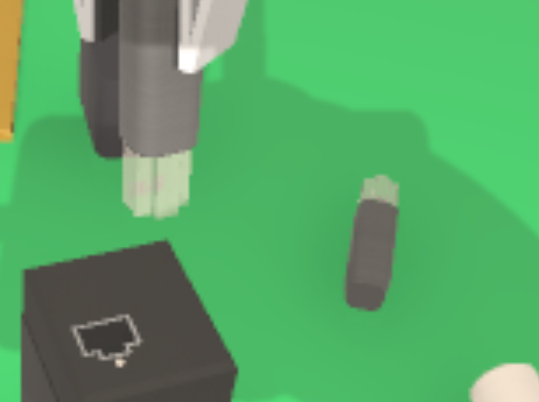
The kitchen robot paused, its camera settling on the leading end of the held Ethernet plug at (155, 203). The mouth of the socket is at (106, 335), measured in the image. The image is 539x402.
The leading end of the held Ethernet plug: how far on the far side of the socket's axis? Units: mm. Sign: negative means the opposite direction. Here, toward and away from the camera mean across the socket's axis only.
+3.7
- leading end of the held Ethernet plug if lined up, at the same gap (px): (116, 211)
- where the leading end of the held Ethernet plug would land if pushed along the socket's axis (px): (140, 326)

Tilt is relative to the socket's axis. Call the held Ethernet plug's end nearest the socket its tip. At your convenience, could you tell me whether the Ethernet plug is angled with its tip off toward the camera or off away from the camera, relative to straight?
Toward

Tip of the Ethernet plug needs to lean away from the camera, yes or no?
Yes

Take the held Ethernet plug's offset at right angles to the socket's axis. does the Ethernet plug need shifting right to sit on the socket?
no

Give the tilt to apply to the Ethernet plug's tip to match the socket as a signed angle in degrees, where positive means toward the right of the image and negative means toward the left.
-3°

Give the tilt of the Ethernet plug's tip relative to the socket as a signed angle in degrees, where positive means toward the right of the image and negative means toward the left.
+3°
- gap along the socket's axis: 38.3 mm
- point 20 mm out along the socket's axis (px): (111, 274)
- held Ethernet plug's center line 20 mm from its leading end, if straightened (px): (164, 124)
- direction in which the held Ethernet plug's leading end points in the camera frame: [-0.01, 0.75, 0.67]
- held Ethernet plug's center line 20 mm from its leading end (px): (158, 115)
